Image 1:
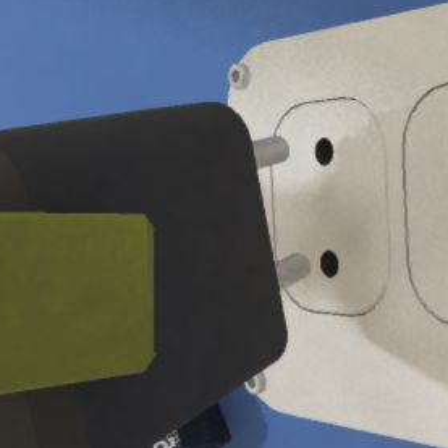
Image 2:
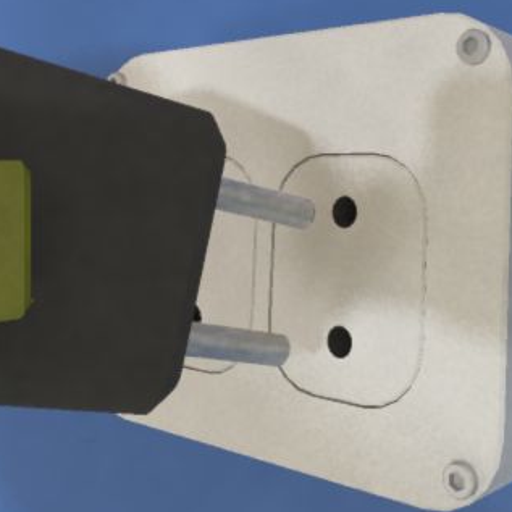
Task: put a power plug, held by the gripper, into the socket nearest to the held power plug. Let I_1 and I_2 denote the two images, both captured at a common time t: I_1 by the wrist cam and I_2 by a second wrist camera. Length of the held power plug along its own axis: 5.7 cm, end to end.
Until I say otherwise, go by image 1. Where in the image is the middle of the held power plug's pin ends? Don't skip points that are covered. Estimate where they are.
[290, 207]

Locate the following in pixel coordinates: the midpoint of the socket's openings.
[326, 208]

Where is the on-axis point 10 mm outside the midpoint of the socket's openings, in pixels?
[278, 210]

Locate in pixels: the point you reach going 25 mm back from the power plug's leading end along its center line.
[183, 249]

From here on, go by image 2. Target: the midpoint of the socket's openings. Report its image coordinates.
[342, 276]

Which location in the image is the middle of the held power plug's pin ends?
[296, 281]

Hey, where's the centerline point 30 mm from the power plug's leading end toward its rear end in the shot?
[80, 241]

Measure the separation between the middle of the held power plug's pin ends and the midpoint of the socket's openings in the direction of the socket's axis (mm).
9 mm

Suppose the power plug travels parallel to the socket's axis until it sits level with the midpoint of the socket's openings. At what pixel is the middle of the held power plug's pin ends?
[335, 279]

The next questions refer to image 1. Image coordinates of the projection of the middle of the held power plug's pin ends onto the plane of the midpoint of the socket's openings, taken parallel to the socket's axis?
[331, 205]

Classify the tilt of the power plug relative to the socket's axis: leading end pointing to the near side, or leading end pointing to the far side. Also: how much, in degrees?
far side, 17°

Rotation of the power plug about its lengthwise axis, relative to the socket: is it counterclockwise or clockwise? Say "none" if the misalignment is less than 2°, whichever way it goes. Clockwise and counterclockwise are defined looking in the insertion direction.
none

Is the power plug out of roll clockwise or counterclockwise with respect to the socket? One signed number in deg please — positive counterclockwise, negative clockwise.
0

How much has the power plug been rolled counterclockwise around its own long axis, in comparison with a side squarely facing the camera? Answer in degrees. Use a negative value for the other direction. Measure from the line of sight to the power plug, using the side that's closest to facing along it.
-15

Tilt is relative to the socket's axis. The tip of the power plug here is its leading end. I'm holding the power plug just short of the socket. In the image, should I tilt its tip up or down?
Down

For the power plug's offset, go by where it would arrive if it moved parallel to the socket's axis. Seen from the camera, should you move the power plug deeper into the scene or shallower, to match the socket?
Deeper
